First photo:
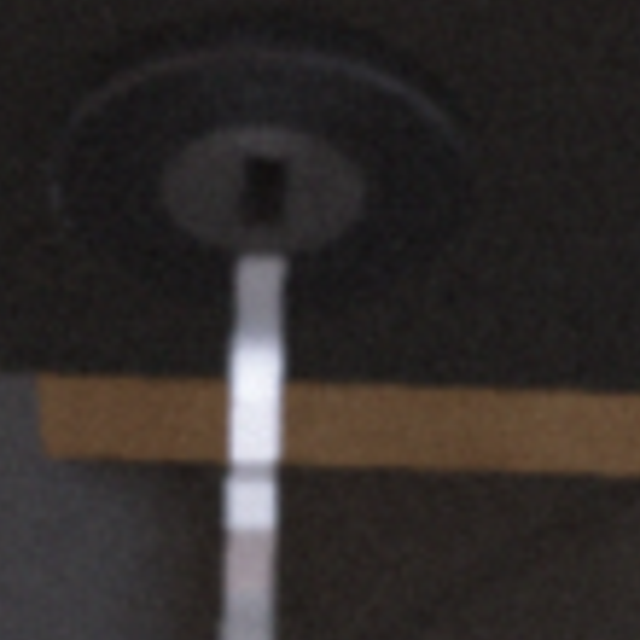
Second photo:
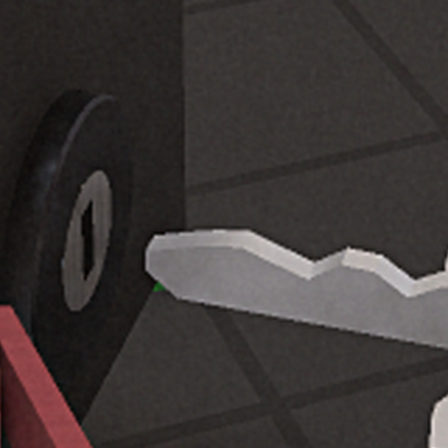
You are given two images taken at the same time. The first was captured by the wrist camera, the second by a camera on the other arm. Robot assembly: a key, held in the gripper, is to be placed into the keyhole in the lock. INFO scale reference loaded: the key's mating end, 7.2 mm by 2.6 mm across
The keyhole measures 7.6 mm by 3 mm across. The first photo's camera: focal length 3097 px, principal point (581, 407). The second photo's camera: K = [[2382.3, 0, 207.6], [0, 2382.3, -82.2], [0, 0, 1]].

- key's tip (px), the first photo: (260, 268)
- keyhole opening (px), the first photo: (263, 191)
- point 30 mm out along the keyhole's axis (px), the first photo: (250, 589)
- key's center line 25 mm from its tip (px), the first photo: (248, 607)
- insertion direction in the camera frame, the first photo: [-0.03, -0.83, 0.56]
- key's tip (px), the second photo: (150, 252)
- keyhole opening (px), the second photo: (87, 240)
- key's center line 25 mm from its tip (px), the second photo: (414, 301)
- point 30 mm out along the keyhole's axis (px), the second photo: (402, 297)
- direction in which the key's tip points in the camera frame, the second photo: [-0.95, -0.14, 0.26]
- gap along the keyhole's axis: 6.2 mm
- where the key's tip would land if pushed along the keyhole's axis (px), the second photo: (87, 241)
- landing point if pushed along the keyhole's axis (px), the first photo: (262, 192)
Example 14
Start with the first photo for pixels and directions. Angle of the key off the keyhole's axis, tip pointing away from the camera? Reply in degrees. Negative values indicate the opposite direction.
0
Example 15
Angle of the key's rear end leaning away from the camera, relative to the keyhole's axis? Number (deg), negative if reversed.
0
